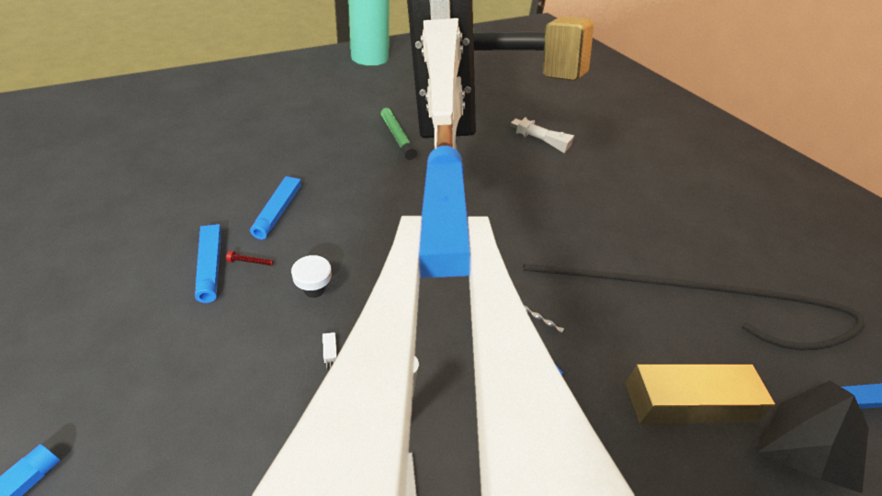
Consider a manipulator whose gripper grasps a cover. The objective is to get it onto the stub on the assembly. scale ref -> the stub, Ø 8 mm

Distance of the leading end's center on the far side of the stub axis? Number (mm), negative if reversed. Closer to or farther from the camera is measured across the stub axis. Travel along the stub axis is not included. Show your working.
Leading end at (444, 162), stub at (444, 150)
Gap along the axis ≈ 29.6 mm
Pushed straight on, it lands at (445, 137)
Its miss has a component of 12.6 px nearer to the camera
Scale that way ≈ 2.01 px/mm
Offset = 12.6 / 2.01 = 6.3 mm
Answer: -6.3
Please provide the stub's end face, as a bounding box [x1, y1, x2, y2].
[436, 142, 452, 158]
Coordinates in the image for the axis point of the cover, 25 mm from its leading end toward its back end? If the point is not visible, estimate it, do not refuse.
(444, 187)
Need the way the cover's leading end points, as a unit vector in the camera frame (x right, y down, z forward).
[0.00, -0.54, 0.84]
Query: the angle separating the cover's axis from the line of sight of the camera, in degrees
23
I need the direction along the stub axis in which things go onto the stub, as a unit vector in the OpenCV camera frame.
[0.00, -0.54, 0.84]
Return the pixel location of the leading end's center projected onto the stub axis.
(444, 175)
